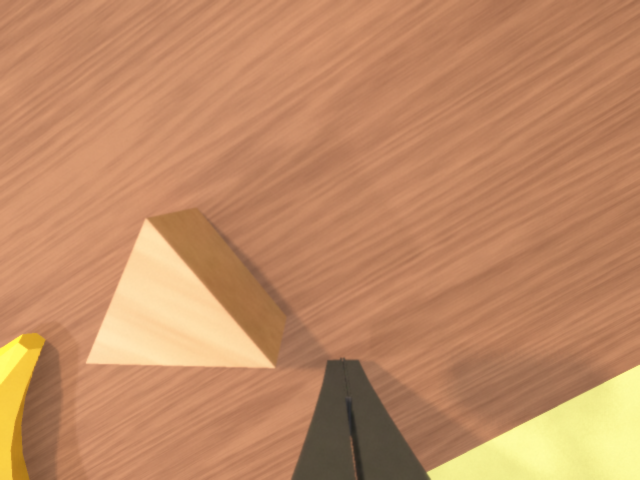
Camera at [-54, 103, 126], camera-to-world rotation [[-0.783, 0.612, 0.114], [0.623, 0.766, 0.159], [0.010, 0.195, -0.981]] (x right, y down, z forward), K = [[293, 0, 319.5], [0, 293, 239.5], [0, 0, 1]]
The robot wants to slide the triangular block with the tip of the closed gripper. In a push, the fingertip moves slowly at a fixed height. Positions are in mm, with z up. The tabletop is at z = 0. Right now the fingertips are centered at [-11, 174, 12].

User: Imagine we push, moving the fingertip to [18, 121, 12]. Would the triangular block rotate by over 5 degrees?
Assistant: No
